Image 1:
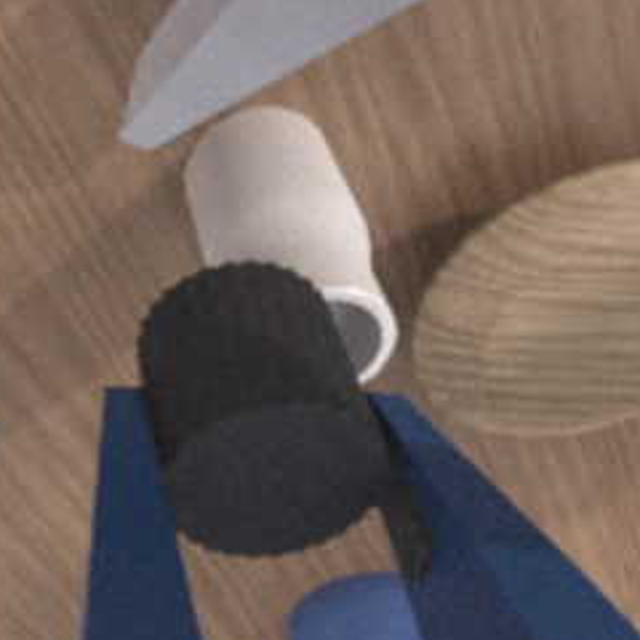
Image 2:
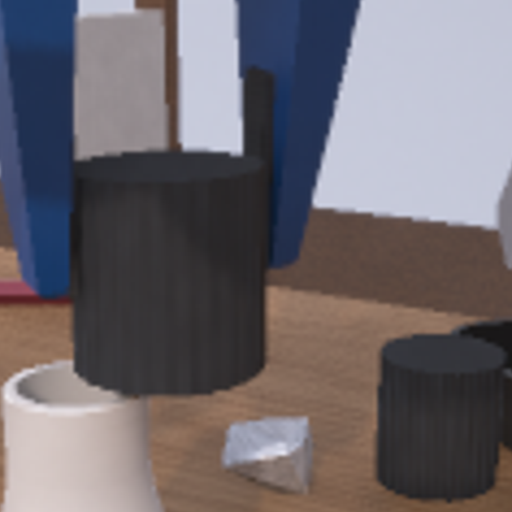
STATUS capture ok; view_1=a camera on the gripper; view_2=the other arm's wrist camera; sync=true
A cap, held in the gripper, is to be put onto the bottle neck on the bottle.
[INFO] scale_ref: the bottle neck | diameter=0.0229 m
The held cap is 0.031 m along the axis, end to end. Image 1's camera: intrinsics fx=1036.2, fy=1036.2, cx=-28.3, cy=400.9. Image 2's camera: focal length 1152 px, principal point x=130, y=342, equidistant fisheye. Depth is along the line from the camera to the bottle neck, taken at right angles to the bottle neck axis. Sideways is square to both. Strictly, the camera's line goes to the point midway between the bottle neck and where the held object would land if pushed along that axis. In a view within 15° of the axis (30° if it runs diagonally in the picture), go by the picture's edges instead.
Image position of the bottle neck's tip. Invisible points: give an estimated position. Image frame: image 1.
x=322, y=347
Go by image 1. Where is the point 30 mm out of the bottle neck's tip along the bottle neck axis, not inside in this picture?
x=373, y=483
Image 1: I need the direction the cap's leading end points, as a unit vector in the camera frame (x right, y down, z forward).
[0.02, -0.66, 0.75]
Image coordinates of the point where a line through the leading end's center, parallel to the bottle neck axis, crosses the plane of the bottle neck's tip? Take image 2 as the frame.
x=170, y=374
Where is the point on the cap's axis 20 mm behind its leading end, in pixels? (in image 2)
x=166, y=239
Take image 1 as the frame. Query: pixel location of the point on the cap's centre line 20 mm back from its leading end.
x=256, y=427
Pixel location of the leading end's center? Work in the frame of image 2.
x=169, y=363
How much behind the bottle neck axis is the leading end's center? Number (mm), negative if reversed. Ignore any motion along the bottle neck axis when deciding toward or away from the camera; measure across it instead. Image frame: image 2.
3
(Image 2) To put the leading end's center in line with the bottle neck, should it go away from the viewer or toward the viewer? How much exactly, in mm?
3 mm toward
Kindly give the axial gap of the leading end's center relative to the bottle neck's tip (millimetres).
2
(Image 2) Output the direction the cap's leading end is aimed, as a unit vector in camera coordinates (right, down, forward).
[0.03, 0.95, 0.31]
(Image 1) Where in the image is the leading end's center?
x=232, y=340
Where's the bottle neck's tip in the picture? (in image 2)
x=74, y=384
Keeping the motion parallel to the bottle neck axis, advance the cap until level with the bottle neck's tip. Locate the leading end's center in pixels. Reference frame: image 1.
x=230, y=333
